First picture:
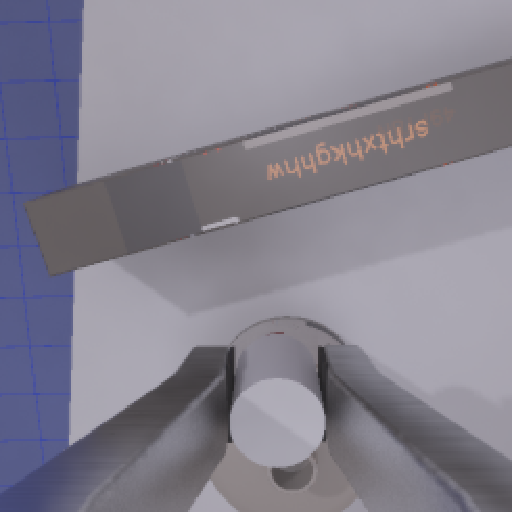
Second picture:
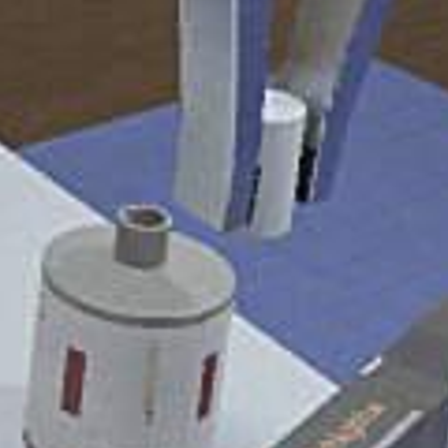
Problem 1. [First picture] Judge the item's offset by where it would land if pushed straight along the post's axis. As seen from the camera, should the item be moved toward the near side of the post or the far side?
far
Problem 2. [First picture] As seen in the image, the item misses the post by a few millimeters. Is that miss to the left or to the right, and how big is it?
To the left, 3.0 mm
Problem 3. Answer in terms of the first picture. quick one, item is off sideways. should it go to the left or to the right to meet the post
to the right
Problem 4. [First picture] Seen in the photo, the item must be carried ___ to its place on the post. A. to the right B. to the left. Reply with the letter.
A
